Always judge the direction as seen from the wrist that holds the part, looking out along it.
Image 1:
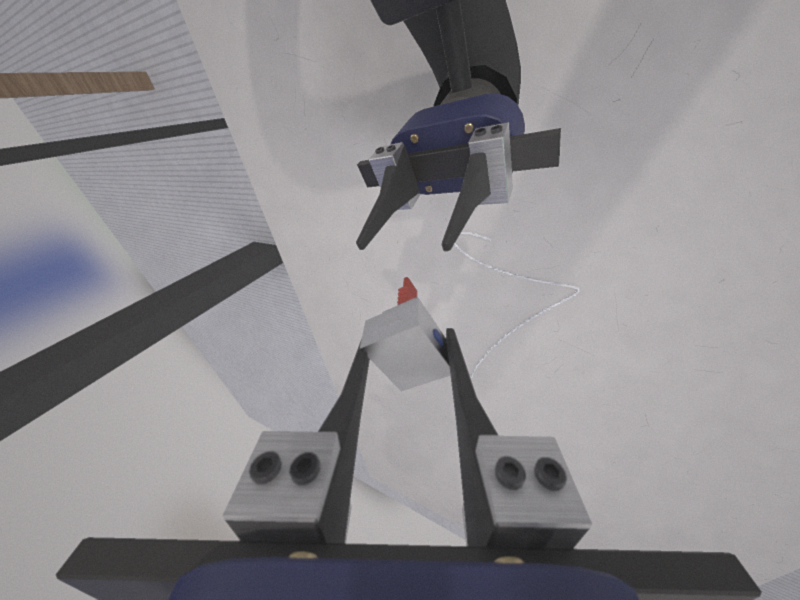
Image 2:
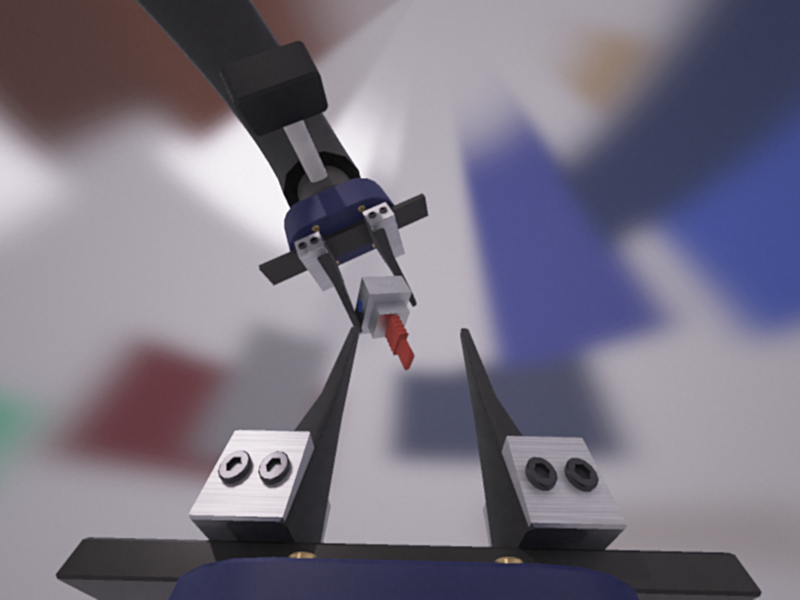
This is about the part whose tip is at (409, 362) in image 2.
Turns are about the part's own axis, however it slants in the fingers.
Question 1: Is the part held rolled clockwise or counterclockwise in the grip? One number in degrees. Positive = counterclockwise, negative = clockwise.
30
